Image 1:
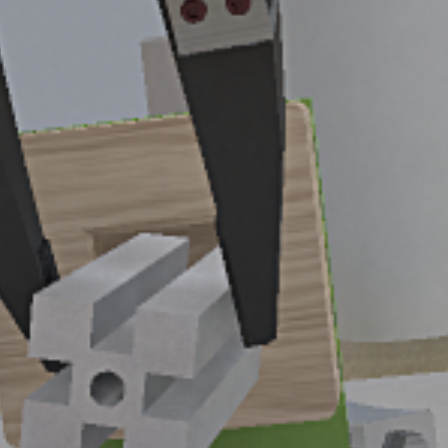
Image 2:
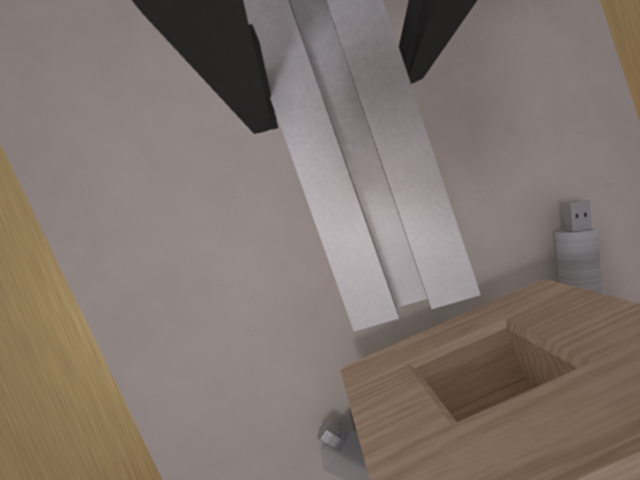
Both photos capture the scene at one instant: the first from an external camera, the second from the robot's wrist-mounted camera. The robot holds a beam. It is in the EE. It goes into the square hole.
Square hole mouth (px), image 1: [162, 294]
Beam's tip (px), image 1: [200, 305]
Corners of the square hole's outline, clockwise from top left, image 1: [90, 236], [219, 222], [234, 352], [106, 365]
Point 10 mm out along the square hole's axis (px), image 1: [157, 299]
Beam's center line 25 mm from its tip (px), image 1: [181, 322]
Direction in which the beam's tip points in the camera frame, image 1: [0.21, -0.11, 0.97]
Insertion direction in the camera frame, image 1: [0.15, -0.09, 0.98]
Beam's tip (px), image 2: [409, 295]
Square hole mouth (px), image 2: [483, 362]
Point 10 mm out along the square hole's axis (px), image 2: [470, 329]
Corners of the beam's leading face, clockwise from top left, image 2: [359, 296], [454, 267], [480, 295], [353, 331]
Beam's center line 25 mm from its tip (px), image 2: [379, 208]
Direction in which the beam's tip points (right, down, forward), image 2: [0.34, 0.94, 0.07]
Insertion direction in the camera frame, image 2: [0.39, 0.92, 0.08]
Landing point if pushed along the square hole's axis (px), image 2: [443, 378]
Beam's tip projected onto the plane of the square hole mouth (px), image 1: [211, 293]
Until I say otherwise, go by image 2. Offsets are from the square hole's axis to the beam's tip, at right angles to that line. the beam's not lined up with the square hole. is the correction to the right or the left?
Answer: to the right
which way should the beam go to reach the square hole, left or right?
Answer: right
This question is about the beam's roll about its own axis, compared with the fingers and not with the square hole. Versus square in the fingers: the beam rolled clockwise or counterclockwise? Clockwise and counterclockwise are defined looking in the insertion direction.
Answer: Clockwise
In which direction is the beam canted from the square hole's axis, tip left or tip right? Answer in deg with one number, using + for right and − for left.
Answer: -3
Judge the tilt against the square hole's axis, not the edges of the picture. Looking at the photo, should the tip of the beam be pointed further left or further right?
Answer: It should be pointed further right.
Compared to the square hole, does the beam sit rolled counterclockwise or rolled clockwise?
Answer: Clockwise
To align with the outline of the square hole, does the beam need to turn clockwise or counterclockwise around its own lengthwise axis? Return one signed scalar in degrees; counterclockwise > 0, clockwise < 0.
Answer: 13
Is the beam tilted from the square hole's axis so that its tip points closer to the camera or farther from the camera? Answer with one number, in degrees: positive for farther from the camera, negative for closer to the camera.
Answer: -2
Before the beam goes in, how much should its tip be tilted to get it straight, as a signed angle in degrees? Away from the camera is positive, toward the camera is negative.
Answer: +2°
